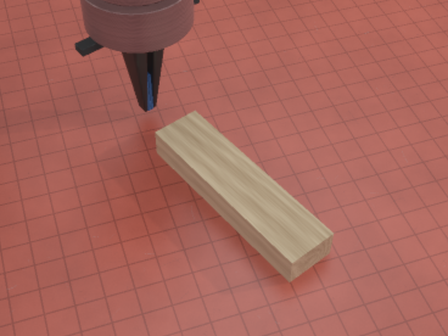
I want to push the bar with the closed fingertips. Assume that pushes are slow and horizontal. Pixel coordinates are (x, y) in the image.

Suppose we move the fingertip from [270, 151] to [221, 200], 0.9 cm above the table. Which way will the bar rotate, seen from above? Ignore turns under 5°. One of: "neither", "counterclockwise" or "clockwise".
counterclockwise
